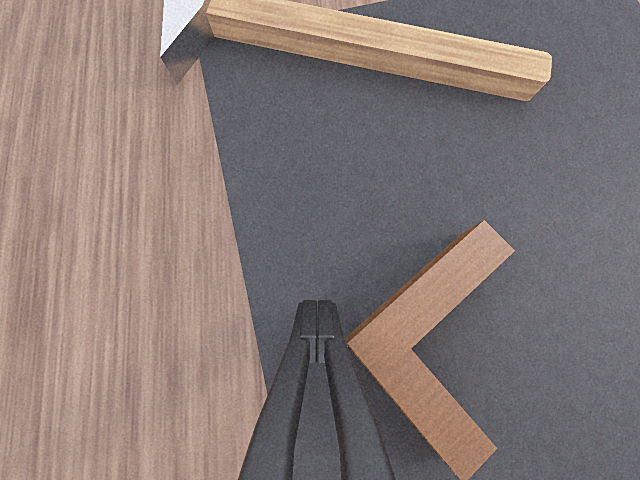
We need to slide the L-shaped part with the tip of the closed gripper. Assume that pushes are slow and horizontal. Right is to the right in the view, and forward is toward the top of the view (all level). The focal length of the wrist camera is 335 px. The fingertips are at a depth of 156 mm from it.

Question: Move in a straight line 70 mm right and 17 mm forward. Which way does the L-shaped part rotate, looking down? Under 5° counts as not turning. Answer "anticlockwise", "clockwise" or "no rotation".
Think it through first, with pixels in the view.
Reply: The push goes from (317, 312) to (463, 276).
In the view, it goes mostly right.
The center of mass is at (425, 335).
The push's line passes above the center of mass.
Pushing right, above the center of mass, turns it clockwise.
Answer: clockwise

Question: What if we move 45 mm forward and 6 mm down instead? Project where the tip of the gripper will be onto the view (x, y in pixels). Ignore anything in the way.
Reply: (317, 223)

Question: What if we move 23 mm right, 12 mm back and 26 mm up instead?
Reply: (376, 341)
